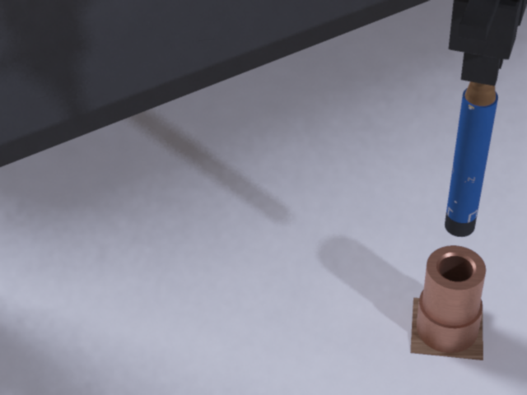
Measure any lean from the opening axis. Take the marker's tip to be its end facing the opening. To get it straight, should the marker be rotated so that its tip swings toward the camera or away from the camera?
Toward the camera

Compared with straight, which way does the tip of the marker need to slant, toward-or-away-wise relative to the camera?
Toward the camera

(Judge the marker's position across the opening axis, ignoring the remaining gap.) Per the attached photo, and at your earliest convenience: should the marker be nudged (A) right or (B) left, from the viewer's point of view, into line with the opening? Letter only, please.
A

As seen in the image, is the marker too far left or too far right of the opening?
Too far left

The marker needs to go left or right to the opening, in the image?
Right

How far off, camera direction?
3 mm too close to the camera.

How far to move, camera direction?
3 mm away from the camera.

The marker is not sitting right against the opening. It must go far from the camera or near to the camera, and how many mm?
Far from the camera, by 3 mm.
